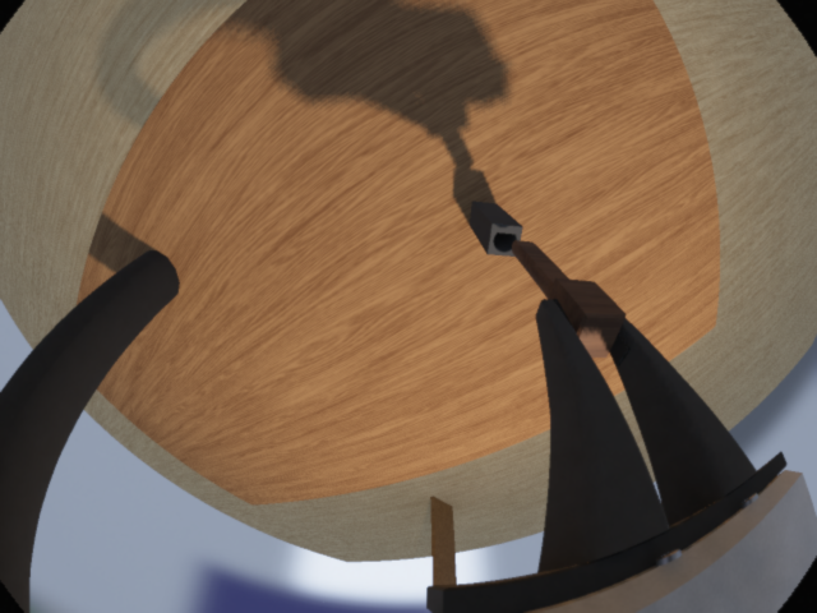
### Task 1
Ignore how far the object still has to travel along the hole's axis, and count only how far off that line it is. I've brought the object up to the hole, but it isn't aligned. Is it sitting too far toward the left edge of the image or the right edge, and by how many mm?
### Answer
The right edge, 2.4 mm
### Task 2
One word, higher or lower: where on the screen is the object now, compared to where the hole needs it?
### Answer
higher
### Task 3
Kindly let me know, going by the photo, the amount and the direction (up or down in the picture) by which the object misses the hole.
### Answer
Up, 5.0 mm
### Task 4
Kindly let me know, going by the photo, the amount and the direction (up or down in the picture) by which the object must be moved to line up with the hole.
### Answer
Down, 5.0 mm
